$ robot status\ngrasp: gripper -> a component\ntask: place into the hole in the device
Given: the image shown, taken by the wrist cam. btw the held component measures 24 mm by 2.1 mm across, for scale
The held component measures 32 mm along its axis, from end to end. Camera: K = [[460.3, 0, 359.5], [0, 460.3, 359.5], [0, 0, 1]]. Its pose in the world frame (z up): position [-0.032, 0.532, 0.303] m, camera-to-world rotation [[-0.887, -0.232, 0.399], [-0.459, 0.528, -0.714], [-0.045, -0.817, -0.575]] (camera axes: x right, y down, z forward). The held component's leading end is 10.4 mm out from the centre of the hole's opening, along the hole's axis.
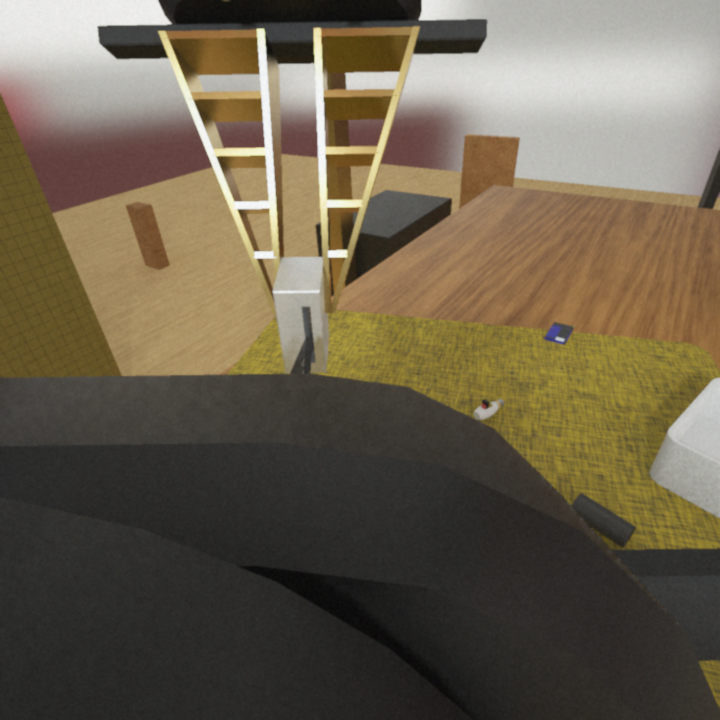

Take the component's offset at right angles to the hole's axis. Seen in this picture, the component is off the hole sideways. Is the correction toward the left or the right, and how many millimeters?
Toward the right, 3 mm
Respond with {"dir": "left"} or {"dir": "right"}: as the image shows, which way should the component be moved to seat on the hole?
{"dir": "right"}
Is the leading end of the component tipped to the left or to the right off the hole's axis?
left
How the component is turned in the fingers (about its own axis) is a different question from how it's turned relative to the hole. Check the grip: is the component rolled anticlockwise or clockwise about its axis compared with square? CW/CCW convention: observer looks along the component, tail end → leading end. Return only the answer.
clockwise
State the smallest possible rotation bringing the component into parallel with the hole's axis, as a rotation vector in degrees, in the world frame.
[2, 1, -2]
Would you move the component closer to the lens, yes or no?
Yes
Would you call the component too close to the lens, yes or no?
No
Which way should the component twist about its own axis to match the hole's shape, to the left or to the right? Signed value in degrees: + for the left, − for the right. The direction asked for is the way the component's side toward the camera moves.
24
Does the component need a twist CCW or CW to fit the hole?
It needs a 24° twist CCW.
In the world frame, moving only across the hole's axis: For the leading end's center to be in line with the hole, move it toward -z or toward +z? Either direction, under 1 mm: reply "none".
+z
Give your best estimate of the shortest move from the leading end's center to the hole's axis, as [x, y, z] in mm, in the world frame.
[-3.1, -1.3, 3.2]
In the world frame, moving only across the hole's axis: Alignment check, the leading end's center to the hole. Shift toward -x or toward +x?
-x
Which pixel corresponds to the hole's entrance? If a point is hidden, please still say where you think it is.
(308, 336)
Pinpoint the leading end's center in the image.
(297, 362)
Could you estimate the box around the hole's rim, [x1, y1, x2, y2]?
[301, 306, 315, 363]
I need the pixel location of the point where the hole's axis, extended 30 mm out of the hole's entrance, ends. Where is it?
(301, 396)
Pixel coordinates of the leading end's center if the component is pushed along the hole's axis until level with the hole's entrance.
(300, 343)
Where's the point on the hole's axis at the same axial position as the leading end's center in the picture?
(306, 354)
